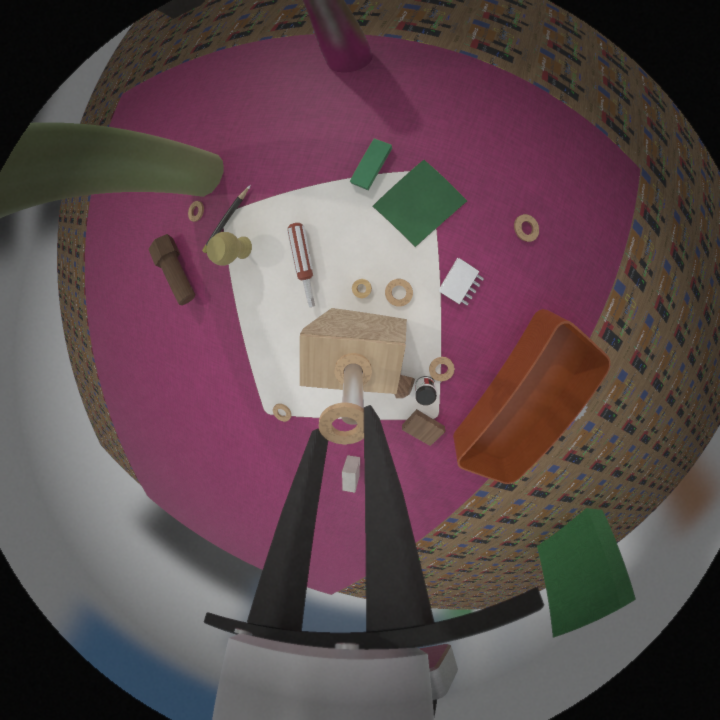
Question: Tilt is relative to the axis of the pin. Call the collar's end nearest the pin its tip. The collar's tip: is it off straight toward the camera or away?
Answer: Toward, by 4°.
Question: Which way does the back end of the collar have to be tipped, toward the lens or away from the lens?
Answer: Toward the lens
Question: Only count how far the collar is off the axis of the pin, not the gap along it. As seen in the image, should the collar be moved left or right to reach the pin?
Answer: Right
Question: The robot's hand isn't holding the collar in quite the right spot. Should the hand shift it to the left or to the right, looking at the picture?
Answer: It should shift it to the right.
